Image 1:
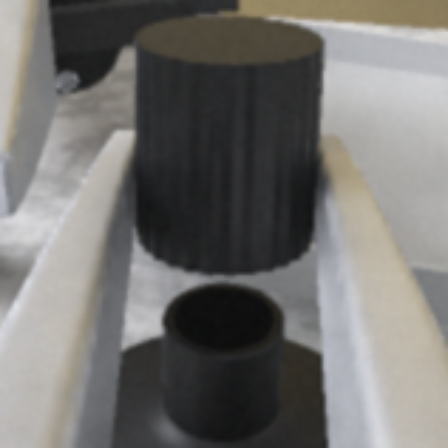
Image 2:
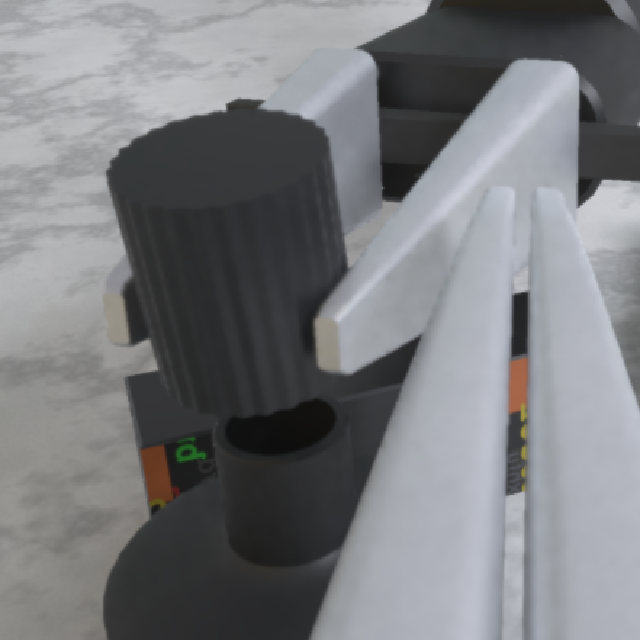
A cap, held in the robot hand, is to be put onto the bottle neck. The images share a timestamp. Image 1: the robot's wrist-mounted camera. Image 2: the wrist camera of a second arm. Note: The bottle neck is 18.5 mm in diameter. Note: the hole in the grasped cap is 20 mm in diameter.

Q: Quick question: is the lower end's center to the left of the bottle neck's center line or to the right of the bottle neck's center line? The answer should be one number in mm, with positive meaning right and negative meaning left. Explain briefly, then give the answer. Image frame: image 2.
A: Lower end at (261, 353), bottle neck at (281, 423)
Gap along the axis ≈ 13.0 mm
Pushed straight on, it lands at (271, 435)
Its miss has a component of 10.8 px left
Scale that way ≈ 7.52 px/mm
Offset = 10.8 / 7.52 = 1.4 mm
=> -1.4
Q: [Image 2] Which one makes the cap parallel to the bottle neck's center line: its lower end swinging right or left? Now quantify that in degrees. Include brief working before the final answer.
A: Lower end at (261, 353)
20 mm back along its center line: (233, 222)
If it were straight, that would be at (243, 213)
The difference has a component of 10.7 px left
At about 8.4 px/mm, that's 10.7 / 8.4 = 1.3 mm
Its top leans asin(1.3 / 20) = 4° that way, so its lower end points right
=> Left, 4 deg
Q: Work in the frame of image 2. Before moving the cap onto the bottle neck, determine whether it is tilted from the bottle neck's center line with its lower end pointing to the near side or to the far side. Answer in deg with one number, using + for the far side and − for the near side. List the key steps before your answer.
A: If it were straight, the cap would be seen about 61° from end-on
It's seen about 54° from end-on
Its top leans 61 - 54 = 7° to the near side, so its lower end points to the far side
=> 7
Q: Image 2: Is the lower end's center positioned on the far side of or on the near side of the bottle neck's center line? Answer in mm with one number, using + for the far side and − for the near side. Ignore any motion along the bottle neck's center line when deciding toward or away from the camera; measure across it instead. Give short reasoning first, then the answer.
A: Image 2: lower end at (261, 353), bottle neck at (281, 423)
Image 1: lower end at (225, 234), bottle neck at (223, 317)
Let g be the gap along the axis, d the offset away from image 2's camera, and s the offset to the right in image 2
s ≈ -1.4 mm
In image 2 it looks 9.4 mm out along the axis: 0.84 g + 0.54 d = 9.4
In image 1 it looks 12.1 mm out along the axis: 0.78 g - 0.54 d - 0.31 s = 12.1
Solving: g = 13.0 mm, d = -2.8 mm
=> -2.8
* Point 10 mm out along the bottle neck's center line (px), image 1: (225, 263)
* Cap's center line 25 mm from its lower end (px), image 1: (229, 68)
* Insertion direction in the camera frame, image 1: [-0.03, 0.87, 0.50]
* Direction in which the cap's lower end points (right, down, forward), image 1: [-0.03, 0.92, 0.38]
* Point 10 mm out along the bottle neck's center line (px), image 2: (273, 360)
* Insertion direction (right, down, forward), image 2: [0.01, 0.91, 0.41]
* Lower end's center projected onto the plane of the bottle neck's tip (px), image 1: (223, 304)
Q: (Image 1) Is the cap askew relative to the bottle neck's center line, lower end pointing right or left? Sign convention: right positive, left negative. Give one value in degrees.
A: 0
